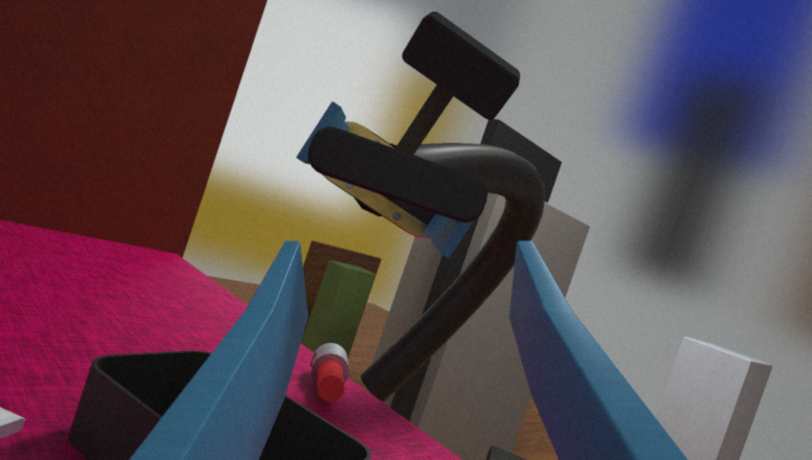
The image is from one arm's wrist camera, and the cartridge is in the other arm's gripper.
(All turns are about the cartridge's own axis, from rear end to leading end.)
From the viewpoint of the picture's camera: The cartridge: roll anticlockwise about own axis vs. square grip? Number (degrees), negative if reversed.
15
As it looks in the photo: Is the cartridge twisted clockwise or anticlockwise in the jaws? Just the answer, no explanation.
Anticlockwise
